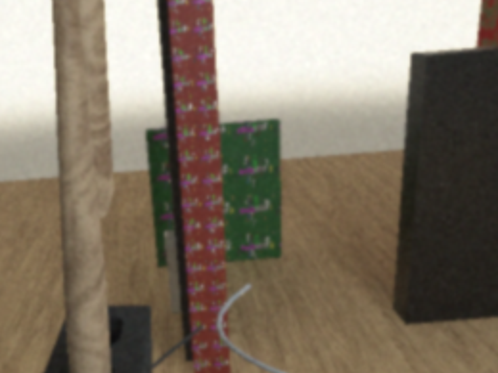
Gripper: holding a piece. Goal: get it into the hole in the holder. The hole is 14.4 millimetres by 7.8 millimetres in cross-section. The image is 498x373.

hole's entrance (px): (104, 330)
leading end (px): (97, 212)
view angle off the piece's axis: 73 deg
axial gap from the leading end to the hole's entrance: 27 mm
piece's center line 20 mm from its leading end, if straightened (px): (91, 115)
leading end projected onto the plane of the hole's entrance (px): (104, 324)
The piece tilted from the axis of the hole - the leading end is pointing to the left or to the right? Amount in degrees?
0 deg
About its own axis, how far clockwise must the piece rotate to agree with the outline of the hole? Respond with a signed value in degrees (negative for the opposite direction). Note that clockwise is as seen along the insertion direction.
0
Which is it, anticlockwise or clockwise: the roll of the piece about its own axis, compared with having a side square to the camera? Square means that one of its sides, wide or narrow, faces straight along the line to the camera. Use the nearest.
clockwise
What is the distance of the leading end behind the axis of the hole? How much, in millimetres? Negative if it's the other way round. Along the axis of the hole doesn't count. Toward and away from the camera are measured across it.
3
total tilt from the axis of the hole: 0 deg
